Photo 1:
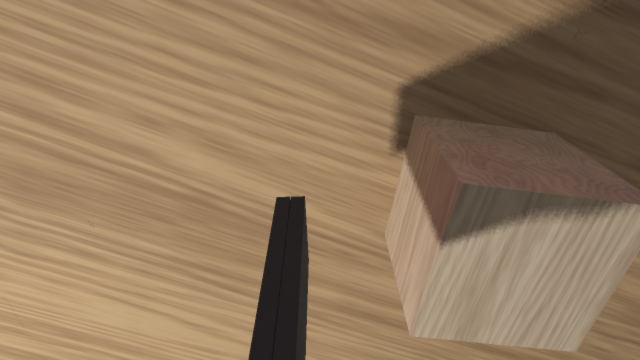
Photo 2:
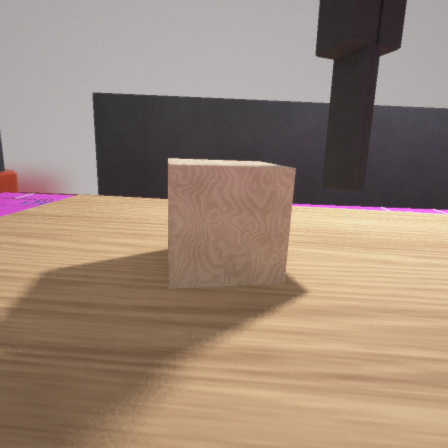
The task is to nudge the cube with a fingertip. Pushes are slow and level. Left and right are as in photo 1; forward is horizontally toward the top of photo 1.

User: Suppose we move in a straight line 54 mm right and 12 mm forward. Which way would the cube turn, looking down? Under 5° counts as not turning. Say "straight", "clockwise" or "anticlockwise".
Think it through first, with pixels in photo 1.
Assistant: The push goes from [293, 227] to [476, 193].
In photo 1, it goes mostly right.
The center of mass is at [489, 224]. Projected to the push's height, it's at [507, 250].
The push's line passes above the center of mass.
Pushing right, above the center of mass, turns it clockwise.
Answer: clockwise

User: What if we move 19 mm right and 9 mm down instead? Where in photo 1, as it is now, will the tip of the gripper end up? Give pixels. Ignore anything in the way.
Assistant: [353, 212]

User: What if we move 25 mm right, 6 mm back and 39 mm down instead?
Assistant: [362, 185]
